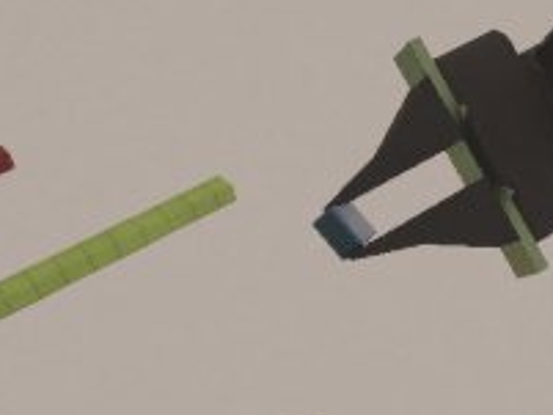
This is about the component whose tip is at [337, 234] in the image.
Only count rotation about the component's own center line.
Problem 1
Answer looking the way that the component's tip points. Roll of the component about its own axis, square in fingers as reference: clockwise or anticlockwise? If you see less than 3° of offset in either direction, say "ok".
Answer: Clockwise

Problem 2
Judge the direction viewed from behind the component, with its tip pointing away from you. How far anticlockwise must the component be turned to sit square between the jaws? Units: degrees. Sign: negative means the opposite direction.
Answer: +11

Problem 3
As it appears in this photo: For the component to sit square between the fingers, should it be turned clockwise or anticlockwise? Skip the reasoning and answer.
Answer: Clockwise

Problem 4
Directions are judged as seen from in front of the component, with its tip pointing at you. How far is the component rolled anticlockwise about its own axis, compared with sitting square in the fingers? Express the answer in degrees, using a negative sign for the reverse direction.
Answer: +11
